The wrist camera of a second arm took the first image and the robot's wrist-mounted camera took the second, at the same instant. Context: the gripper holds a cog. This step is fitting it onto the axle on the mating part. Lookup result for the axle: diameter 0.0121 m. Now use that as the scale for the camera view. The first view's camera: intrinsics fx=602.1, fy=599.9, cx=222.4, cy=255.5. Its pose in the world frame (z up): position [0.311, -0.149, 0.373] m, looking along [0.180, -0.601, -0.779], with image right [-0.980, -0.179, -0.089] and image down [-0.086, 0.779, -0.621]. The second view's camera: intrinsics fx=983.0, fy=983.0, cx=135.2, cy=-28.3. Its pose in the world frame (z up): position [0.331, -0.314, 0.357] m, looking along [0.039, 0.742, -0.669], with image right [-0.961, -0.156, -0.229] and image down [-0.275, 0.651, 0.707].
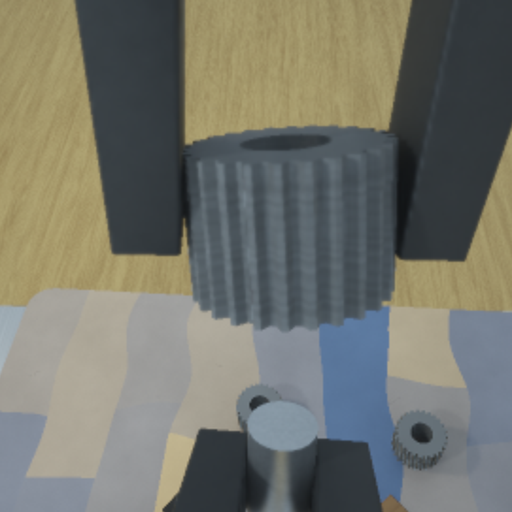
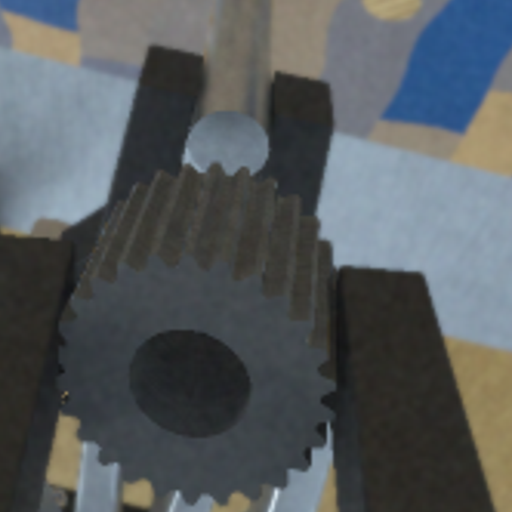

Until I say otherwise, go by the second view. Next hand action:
Tilt the cog's rear end 4.2 degrees right and 7.2 degrees away from the camera, pivoting on its leading end. Shift the cog 0.8 mm towards the camera. Then push it straight on.
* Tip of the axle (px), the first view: [282, 424]
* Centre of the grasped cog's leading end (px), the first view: [291, 285]
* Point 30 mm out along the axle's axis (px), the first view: [290, 272]
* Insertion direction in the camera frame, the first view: [0.01, 0.89, 0.46]
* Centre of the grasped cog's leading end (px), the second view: [216, 272]
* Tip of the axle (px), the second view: [228, 146]
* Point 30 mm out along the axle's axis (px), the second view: [214, 277]
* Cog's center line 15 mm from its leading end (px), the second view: [198, 345]
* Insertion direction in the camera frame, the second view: [0.14, -0.37, 0.92]
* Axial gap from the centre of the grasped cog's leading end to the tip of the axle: 28.1 mm
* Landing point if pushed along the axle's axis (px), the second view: [228, 150]
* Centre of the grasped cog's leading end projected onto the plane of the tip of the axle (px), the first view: [284, 427]

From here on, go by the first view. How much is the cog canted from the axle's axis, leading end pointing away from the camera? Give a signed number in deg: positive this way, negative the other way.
-6.6

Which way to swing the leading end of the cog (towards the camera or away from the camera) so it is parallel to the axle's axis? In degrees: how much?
6.6 degrees away
